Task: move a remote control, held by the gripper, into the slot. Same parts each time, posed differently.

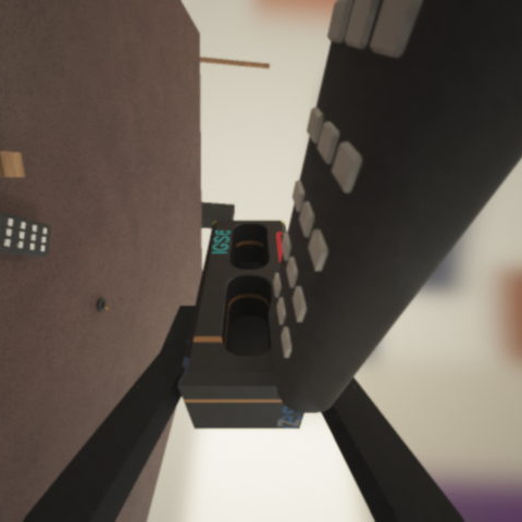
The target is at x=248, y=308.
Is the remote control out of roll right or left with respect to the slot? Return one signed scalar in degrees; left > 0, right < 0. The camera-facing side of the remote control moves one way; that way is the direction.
-3
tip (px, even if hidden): x=297, y=350
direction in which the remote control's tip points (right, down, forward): [-0.10, 0.74, 0.67]
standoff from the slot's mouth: 2.1 mm

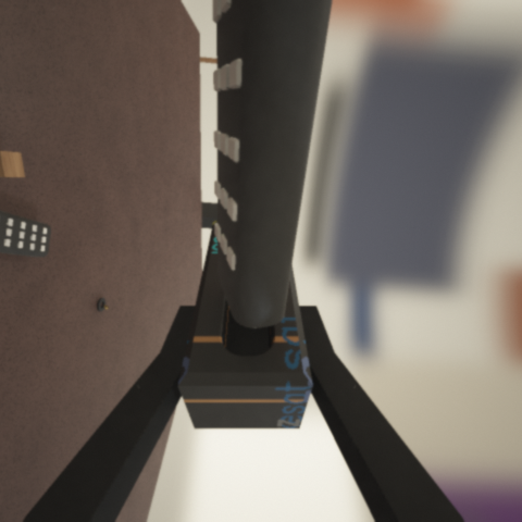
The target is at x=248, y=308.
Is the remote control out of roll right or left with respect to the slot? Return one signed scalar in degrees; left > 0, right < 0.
-18
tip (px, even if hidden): x=247, y=293
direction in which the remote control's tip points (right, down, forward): [-0.06, 0.87, 0.49]
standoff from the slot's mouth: 7.2 mm

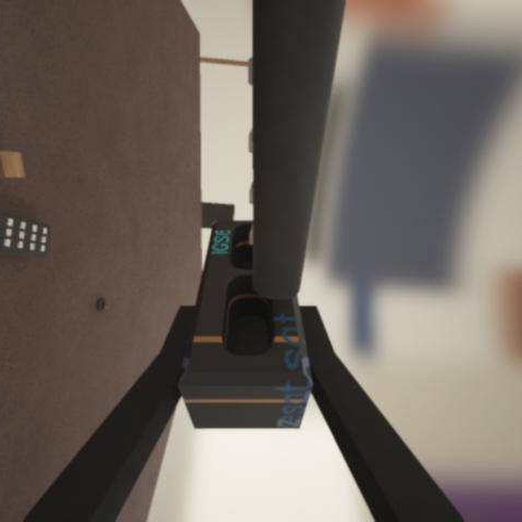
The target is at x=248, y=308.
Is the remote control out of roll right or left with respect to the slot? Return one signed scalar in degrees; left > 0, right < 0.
7
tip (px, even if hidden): x=278, y=265
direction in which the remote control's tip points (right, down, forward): [0.00, 0.77, 0.64]
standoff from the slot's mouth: 8.4 mm

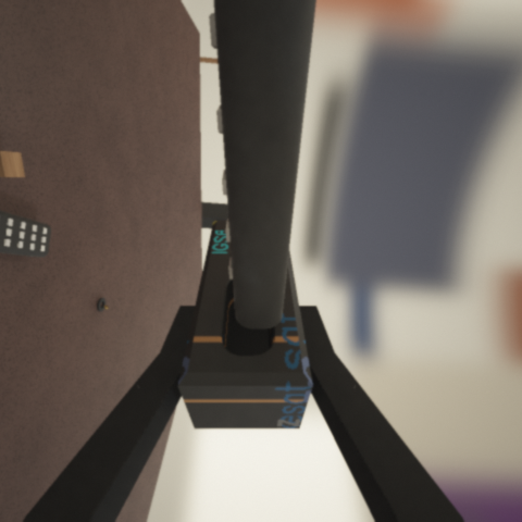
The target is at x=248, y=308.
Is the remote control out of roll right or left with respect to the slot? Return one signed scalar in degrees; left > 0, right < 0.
0
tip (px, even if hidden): x=258, y=291
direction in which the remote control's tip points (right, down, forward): [0.00, 0.77, 0.64]
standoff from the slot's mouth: 1.8 mm

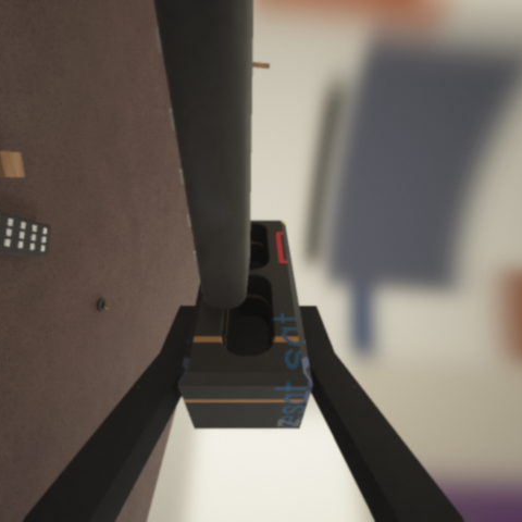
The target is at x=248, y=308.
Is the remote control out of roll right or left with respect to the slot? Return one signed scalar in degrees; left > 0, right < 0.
3
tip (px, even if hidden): x=228, y=274
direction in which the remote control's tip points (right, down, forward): [-0.02, 0.74, 0.68]
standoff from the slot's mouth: 0.8 mm

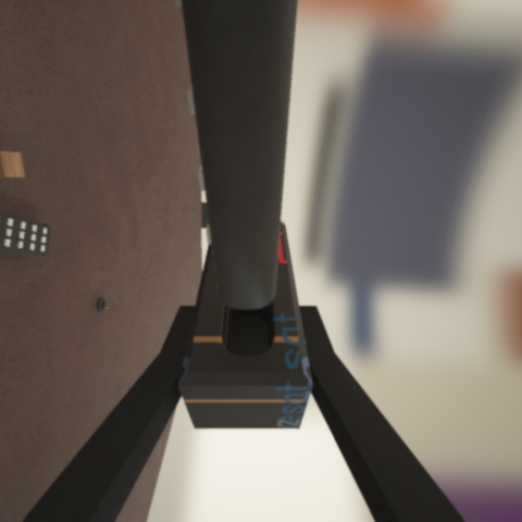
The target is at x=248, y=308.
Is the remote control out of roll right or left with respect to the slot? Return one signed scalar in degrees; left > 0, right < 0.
0
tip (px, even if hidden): x=247, y=266
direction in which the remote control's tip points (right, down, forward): [0.00, 0.77, 0.64]
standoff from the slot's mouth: 17.7 mm

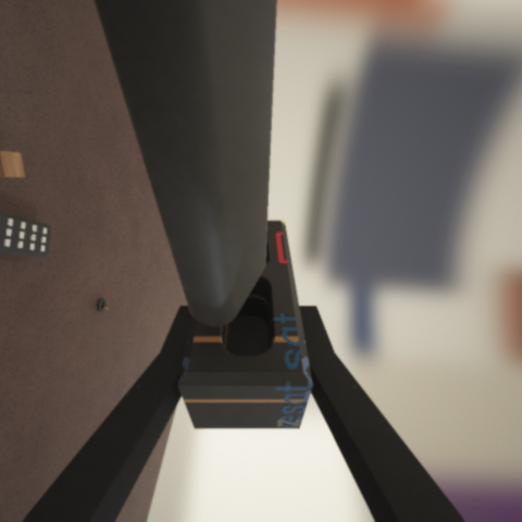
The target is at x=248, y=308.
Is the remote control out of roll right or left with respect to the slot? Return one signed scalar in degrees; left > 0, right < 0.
25
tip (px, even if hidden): x=230, y=284
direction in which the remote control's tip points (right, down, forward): [0.00, 0.70, 0.72]
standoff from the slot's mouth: 7.4 mm

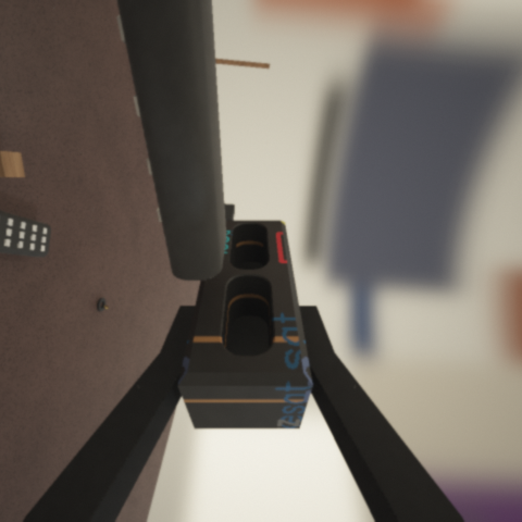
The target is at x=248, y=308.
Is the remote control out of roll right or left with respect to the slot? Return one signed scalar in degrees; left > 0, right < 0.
-1
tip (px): x=202, y=252
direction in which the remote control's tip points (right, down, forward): [0.00, 0.84, 0.54]
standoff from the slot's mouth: 13.4 mm
